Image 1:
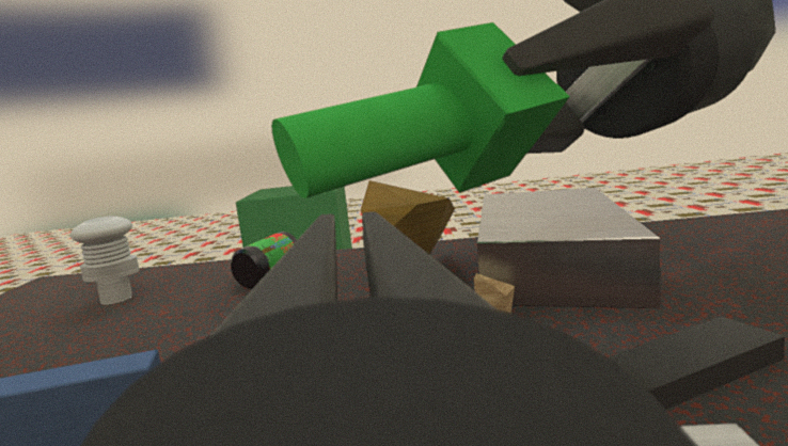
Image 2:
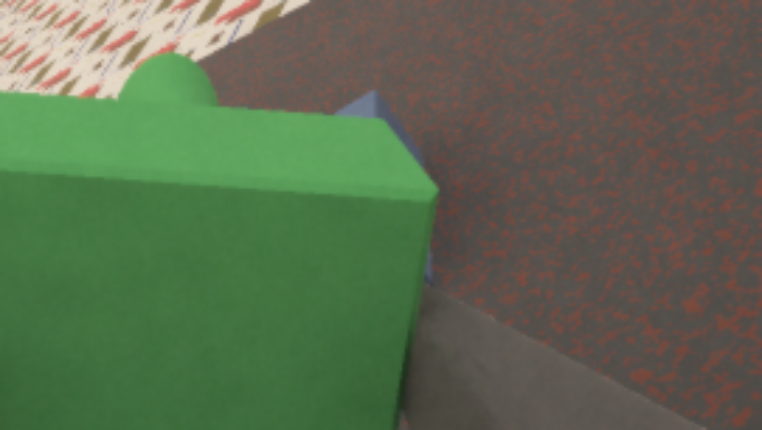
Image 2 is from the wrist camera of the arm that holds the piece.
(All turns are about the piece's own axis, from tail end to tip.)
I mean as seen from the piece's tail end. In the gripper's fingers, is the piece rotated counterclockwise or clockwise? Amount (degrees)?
clockwise, 7 degrees
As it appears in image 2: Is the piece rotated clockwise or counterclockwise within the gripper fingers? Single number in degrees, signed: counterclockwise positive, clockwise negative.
-7
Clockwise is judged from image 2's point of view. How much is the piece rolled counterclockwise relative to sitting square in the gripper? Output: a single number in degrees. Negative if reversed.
-7
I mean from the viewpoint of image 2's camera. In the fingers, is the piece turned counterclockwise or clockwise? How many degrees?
clockwise, 7 degrees
